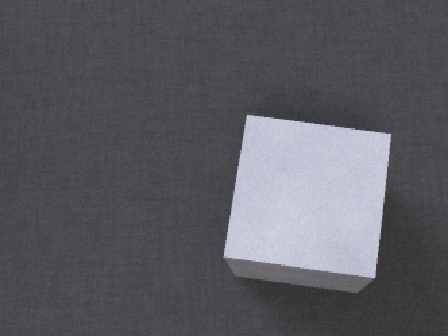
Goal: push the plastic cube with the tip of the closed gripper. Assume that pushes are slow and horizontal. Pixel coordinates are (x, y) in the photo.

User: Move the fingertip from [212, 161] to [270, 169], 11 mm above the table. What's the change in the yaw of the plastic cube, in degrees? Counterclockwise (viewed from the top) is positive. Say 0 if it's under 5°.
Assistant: -12
